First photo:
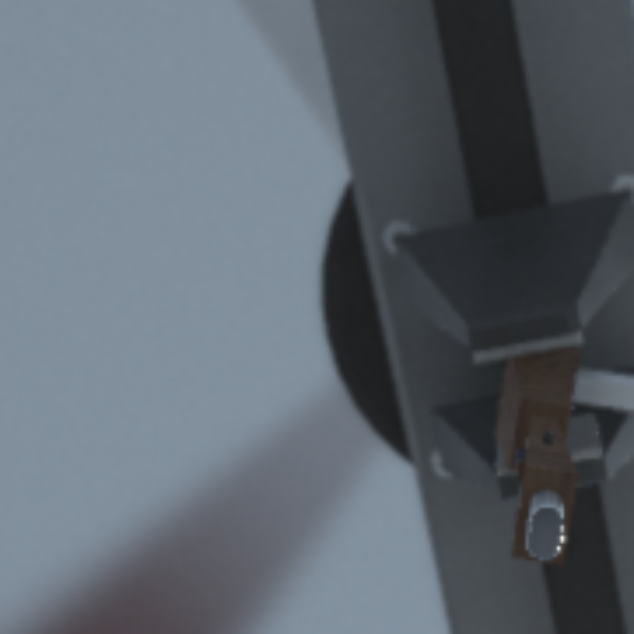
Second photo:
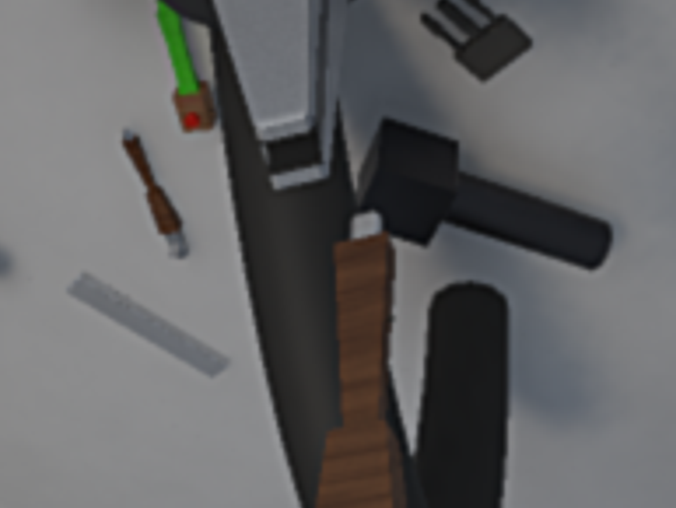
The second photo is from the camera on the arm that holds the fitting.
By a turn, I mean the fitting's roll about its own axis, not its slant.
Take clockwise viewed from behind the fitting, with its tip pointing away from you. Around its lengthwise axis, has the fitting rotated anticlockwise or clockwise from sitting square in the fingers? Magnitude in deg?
20° anticlockwise
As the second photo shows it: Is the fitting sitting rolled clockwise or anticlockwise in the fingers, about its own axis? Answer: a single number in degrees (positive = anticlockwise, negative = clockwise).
20
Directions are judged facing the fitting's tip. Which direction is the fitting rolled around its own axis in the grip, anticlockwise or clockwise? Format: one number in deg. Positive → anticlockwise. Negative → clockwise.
-20
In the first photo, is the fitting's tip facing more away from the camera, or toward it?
toward
